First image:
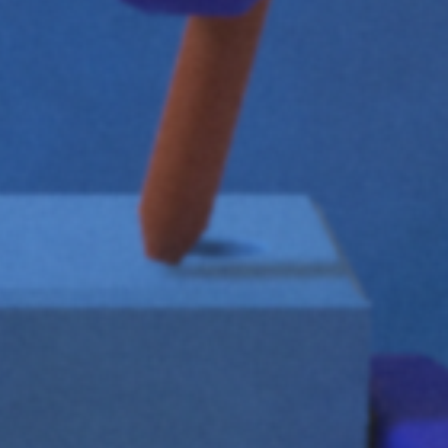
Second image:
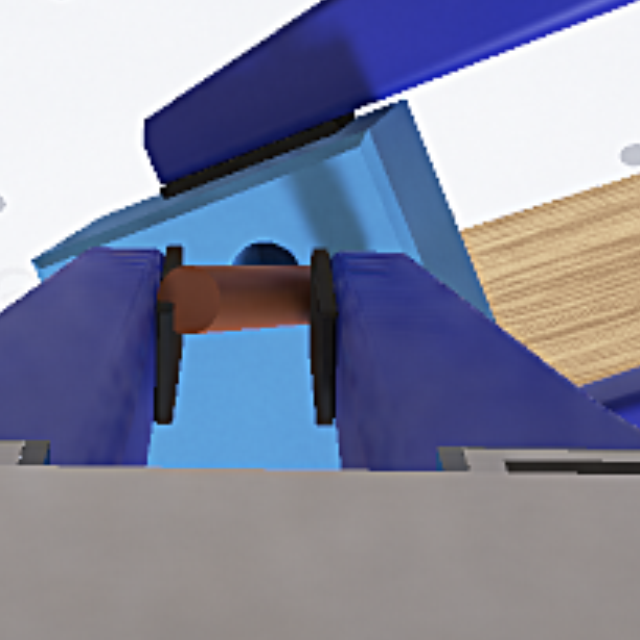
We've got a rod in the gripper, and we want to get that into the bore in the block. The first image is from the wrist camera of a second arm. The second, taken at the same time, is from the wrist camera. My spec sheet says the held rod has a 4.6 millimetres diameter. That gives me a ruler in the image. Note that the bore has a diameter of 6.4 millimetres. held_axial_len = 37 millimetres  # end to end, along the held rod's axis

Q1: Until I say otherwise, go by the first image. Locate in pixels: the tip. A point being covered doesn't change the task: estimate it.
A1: (161, 260)

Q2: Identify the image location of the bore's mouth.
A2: (217, 246)

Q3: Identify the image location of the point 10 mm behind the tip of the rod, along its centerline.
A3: (203, 107)

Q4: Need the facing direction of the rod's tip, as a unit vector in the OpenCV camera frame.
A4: [-0.25, 0.94, 0.21]

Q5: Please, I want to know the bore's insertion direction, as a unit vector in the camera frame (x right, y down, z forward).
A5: [0.00, 0.97, 0.26]

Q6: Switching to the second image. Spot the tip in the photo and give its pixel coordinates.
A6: (363, 292)

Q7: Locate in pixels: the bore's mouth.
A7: (265, 278)

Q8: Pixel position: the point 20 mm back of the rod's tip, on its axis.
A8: (278, 296)

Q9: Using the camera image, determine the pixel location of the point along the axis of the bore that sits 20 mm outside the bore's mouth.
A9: (202, 339)

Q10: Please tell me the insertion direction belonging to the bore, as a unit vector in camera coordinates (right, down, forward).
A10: [0.22, -0.24, 0.94]

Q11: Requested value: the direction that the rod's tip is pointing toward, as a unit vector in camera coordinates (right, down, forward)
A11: [0.35, -0.02, 0.93]

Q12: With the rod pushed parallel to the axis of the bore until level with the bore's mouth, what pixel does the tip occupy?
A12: (365, 290)

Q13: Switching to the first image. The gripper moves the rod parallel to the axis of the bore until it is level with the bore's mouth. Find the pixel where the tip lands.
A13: (161, 272)

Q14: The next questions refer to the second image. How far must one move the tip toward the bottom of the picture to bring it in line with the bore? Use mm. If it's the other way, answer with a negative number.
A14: -0.5

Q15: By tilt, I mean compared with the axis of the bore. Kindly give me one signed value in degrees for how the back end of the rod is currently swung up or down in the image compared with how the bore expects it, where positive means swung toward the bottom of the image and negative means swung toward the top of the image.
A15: -13°

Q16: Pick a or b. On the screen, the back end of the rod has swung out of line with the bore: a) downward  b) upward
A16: b

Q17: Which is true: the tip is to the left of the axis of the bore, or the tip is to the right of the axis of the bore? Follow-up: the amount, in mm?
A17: 8.7 mm right

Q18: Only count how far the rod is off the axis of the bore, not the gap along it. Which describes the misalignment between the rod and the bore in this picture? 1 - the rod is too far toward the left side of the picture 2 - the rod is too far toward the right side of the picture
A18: 2
